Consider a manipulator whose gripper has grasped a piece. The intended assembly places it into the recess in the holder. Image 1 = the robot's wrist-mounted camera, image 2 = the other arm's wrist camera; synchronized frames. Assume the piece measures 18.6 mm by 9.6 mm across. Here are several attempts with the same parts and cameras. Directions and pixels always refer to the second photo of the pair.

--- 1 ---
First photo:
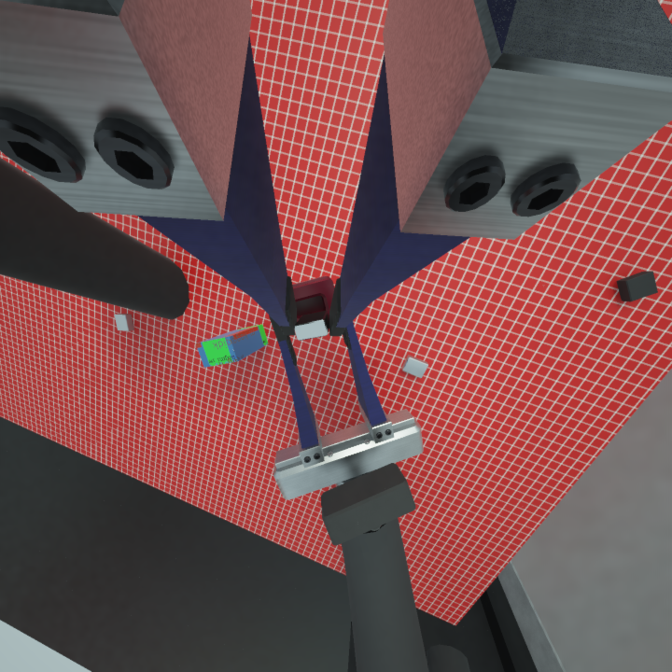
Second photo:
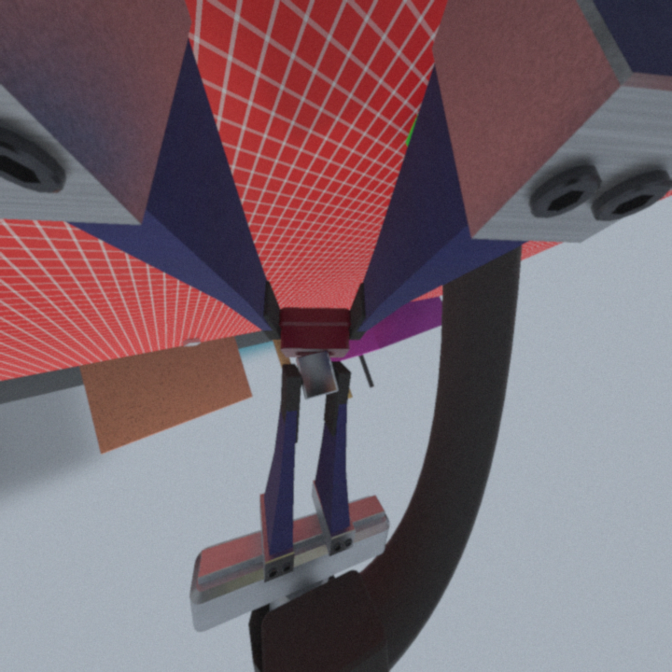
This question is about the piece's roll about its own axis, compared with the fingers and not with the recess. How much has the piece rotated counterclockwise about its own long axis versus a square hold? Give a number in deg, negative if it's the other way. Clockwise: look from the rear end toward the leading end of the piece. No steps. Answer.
15

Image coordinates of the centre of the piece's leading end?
(311, 355)

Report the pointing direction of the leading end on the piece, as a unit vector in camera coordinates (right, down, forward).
[-0.26, -0.94, 0.23]

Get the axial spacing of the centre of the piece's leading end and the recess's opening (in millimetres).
2.3

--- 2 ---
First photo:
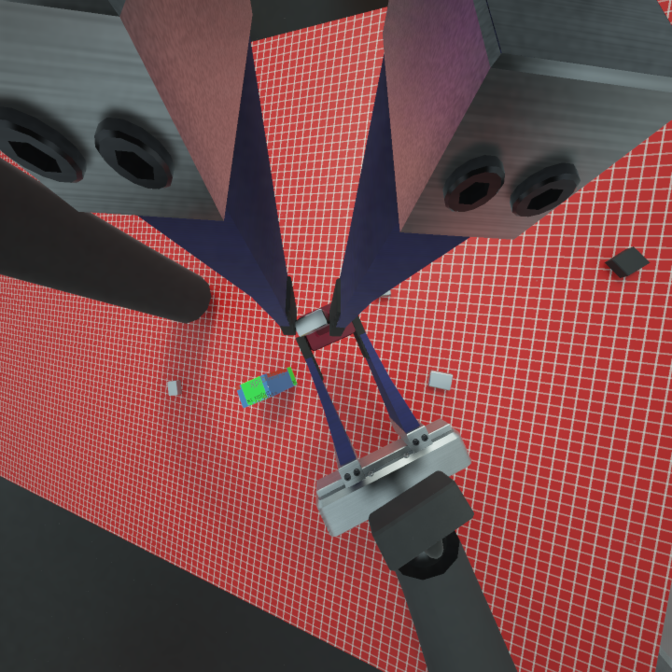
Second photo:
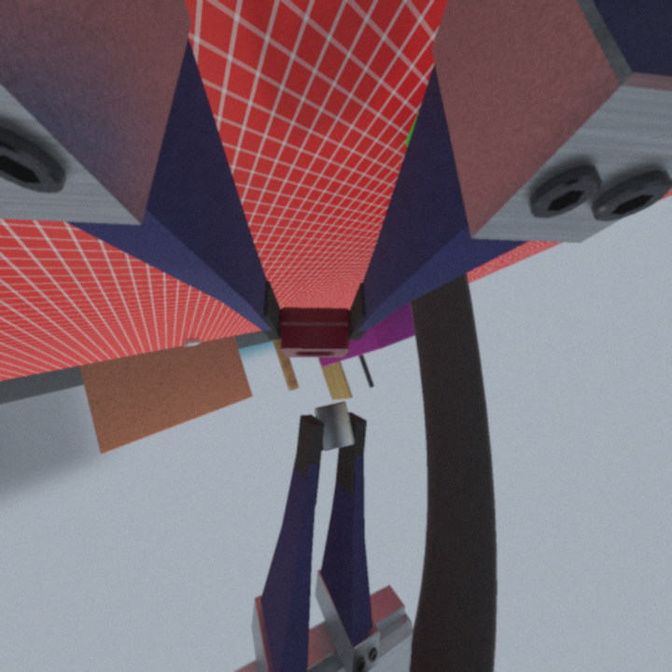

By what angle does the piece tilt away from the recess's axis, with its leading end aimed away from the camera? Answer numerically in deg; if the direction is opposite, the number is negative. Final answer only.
-1

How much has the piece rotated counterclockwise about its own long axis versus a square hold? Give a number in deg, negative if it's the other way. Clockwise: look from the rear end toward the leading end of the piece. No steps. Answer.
27

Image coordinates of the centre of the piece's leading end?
(329, 404)

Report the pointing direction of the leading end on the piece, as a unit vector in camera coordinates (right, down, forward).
[-0.21, -0.95, 0.23]

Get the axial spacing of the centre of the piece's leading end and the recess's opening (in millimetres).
29.8

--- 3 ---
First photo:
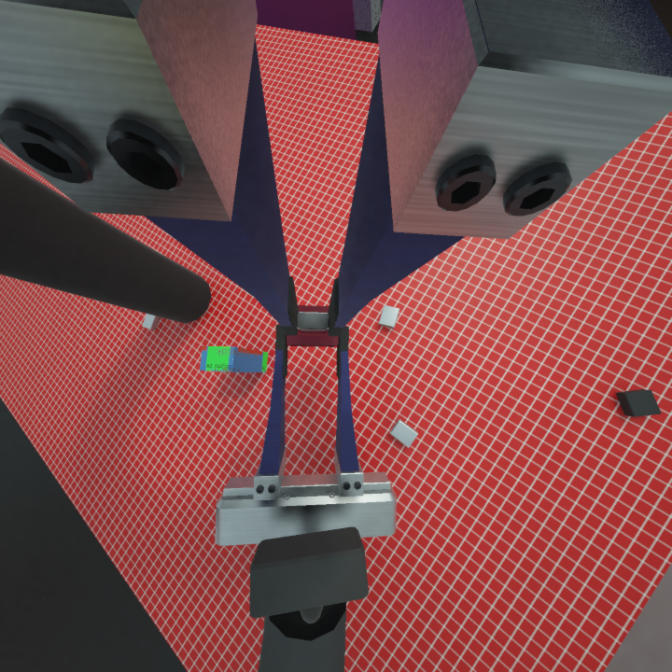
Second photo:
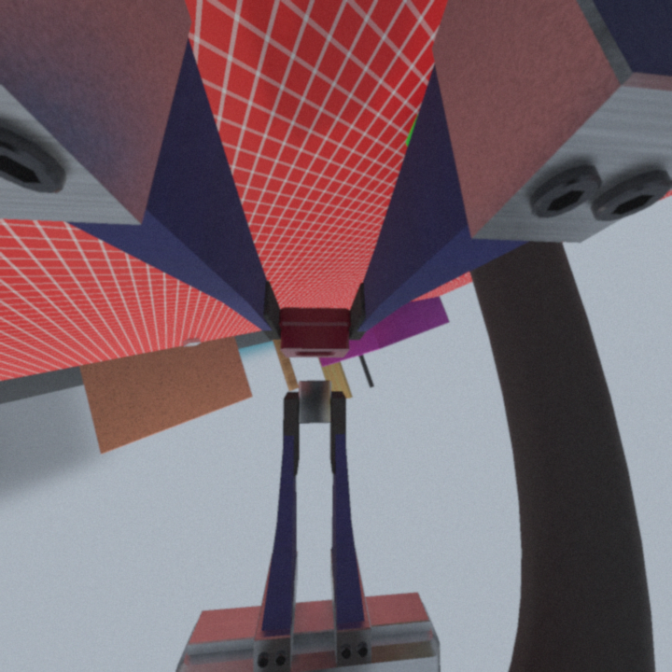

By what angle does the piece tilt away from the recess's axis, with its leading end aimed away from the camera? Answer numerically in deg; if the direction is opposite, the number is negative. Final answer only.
0

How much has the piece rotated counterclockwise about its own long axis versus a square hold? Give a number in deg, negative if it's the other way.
0

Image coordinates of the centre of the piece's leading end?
(315, 380)

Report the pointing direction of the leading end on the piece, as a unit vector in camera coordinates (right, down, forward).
[-0.01, -0.97, 0.25]

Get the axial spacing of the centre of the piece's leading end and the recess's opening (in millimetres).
16.3

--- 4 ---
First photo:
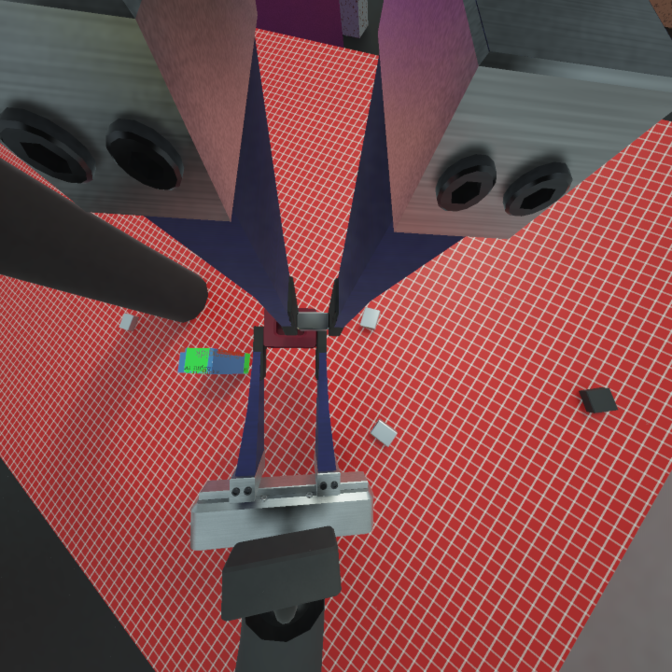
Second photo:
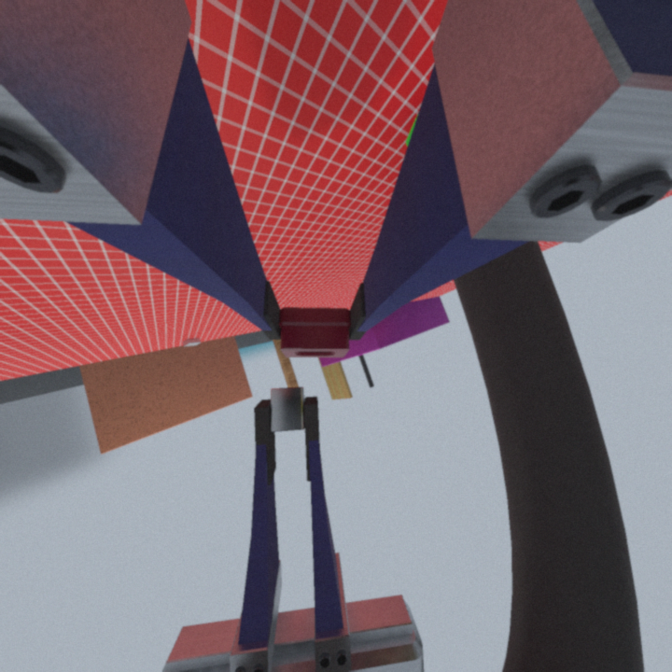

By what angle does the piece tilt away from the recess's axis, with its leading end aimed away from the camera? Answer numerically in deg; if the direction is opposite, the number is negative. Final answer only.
1

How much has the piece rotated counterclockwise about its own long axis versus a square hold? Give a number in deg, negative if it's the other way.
1

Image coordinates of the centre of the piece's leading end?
(287, 387)

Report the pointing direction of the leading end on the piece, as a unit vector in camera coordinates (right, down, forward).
[-0.06, -0.97, 0.25]

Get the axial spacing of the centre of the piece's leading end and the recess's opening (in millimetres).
20.0
